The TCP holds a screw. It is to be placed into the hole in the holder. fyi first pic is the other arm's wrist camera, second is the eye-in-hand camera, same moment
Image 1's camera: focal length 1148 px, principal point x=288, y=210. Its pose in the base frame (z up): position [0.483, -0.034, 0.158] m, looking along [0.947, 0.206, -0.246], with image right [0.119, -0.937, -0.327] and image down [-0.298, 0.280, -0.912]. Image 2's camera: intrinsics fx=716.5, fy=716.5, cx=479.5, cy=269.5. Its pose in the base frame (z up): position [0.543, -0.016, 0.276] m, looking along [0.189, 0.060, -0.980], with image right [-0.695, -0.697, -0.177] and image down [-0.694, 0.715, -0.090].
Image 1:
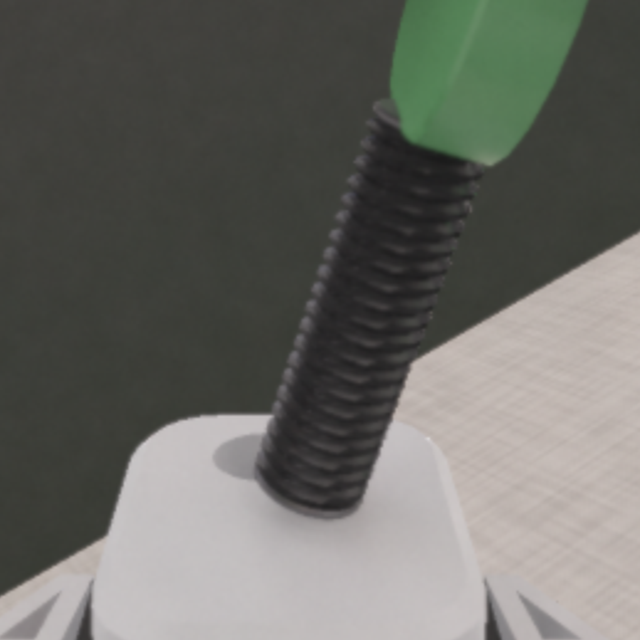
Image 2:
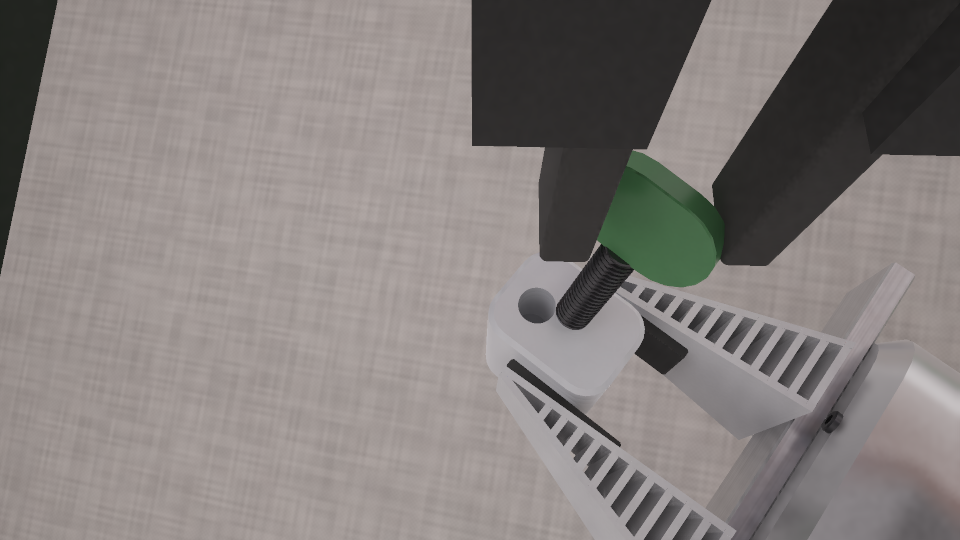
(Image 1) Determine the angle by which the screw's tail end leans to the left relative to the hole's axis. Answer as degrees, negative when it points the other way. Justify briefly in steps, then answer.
Leading end at x=306, y=486
30 mm back along its center line: x=453, y=69
If it were straight, that would be at x=308, y=42
The difference has a component of 142.1 px to the right
At about 16.39 px/mm, that's 142.1 / 16.39 = 8.7 mm
Its tail end leans asin(8.7 / 30) = 17° that way, so its leading end points to the left
Answer: -17
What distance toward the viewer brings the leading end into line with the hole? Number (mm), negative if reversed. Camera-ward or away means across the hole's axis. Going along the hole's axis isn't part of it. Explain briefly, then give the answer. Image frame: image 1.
Image 1: leading end at x=306, y=486, hole at x=267, y=456
Image 2: leading end at x=572, y=314, hole at x=536, y=305
Let g be the gap along the axis, d the offset away from image 1's camera, and s the offset to the right in image 1
s ≈ 2.8 mm
In image 1 it looks -2.1 mm out along the axis: 0.9 g + 0.43 d - 0.01 s = -2.1
In image 2 it looks 7.8 mm across the axis (right is positive): -0.92 d + 0.4 s = 7.8
Solving: g = 1.2 mm, d = -7.3 mm
Answer: -7.3
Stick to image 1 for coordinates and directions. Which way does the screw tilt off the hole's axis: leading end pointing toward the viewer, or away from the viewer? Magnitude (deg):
5 deg away
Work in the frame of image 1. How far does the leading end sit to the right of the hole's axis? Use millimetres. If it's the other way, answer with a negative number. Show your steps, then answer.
Leading end at x=306, y=486, hole at x=267, y=456
Gap along the axis ≈ 1.2 mm
Pushed straight in, it lands at x=306, y=503
Its miss has a component of 38.6 px to the right
Scale that way ≈ 14.02 px/mm
Offset = 38.6 / 14.02 = 2.8 mm
Answer: 2.8
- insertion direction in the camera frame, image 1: [0.00, 0.97, 0.23]
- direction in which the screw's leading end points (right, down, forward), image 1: [-0.29, 0.91, 0.30]
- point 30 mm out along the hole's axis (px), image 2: x=550, y=252
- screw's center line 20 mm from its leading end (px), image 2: x=609, y=266
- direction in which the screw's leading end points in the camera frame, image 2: [-0.25, 0.51, 0.82]
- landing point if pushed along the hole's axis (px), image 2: x=571, y=316
